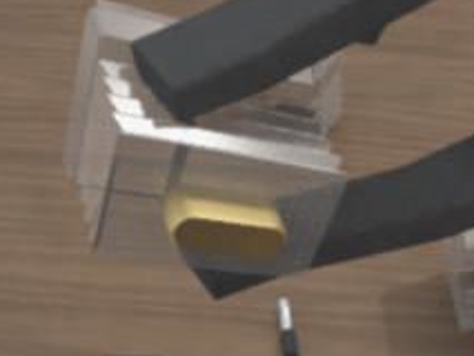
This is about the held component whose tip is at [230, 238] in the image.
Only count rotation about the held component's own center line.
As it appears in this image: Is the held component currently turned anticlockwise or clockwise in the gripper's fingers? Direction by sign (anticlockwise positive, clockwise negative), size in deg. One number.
-24
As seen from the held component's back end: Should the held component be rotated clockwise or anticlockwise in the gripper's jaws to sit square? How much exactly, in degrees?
Clockwise, 24 degrees
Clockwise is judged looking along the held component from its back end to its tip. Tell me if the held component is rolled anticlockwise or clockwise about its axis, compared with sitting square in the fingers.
Anticlockwise
